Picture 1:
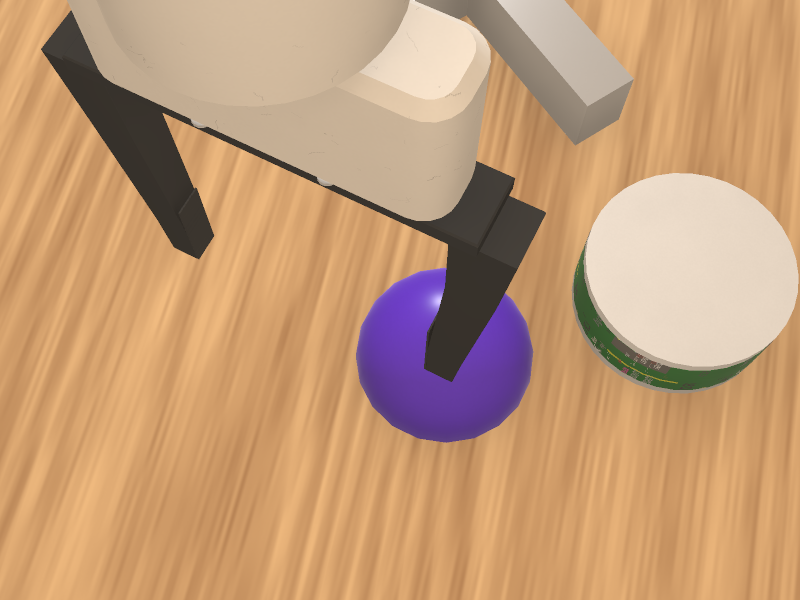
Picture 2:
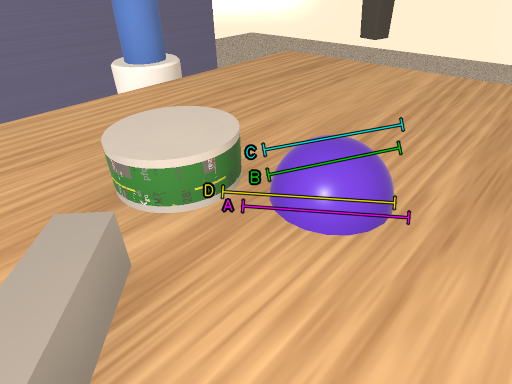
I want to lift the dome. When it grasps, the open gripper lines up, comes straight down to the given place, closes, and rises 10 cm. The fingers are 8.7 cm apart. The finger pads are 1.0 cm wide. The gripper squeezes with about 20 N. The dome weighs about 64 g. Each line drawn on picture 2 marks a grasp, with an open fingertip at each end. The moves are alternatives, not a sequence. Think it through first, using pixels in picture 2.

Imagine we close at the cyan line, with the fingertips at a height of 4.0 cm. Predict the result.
Open fingertips: (264, 149) and (402, 124)
Way in: clear.
Between the pads: nothing. They close 0.2 cm short of it.
Answer: The fingers miss it, and close on air.

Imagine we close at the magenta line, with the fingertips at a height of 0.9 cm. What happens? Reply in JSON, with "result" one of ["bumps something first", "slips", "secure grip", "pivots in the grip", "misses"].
Open fingertips: (242, 206) and (408, 217)
Way in: clear.
The fingers overlap it by 1.9 cm from their tips.
They meet a corner or a slope.
That's too steep for friction to hold.
Answer: {"result": "slips"}
